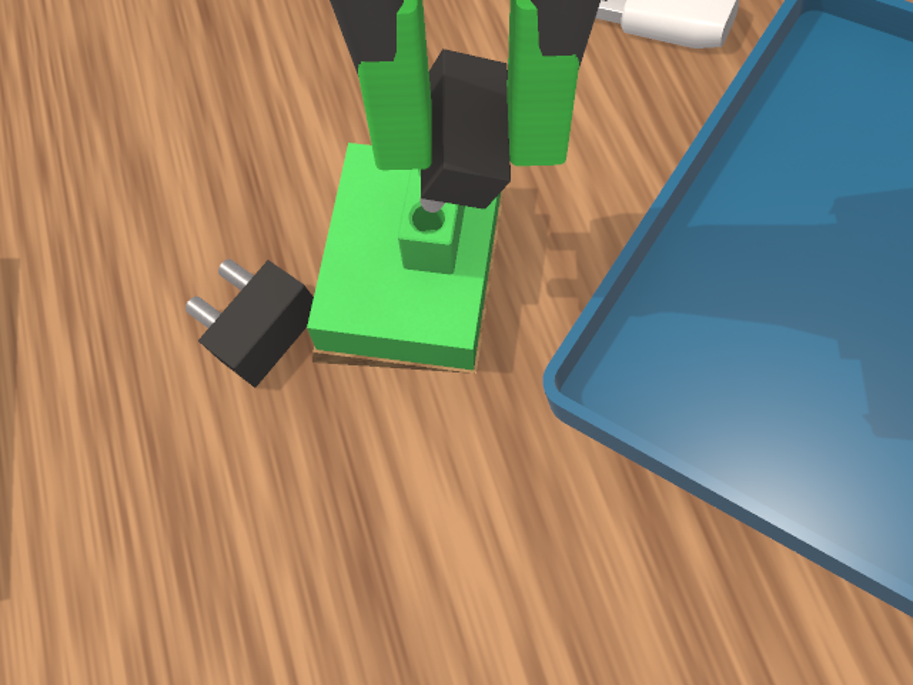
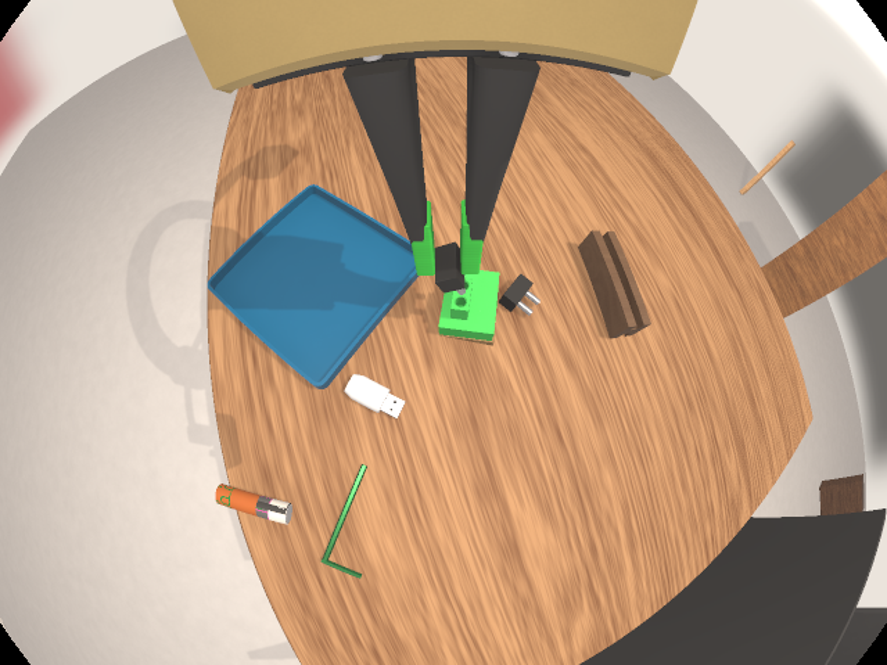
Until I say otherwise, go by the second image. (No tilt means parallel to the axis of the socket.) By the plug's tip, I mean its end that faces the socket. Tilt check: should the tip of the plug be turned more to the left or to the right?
left

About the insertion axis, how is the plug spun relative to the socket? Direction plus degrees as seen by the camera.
CCW 9.6°

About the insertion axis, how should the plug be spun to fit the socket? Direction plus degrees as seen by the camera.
CW 9.6°

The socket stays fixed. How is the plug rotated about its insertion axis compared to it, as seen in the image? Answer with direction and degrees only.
counterclockwise 9.6 degrees

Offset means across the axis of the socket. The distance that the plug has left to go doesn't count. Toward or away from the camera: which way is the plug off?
Away from the camera

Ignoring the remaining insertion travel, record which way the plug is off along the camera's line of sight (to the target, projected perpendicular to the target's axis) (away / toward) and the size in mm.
Away, 1.6 mm
